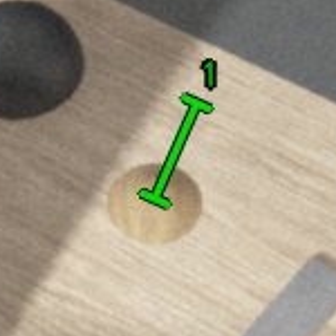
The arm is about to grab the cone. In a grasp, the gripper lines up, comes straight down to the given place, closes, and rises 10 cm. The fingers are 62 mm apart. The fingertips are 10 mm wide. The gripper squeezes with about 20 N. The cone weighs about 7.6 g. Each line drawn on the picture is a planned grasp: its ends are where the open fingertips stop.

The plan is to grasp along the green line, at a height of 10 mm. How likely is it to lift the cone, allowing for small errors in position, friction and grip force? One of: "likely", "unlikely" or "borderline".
unlikely
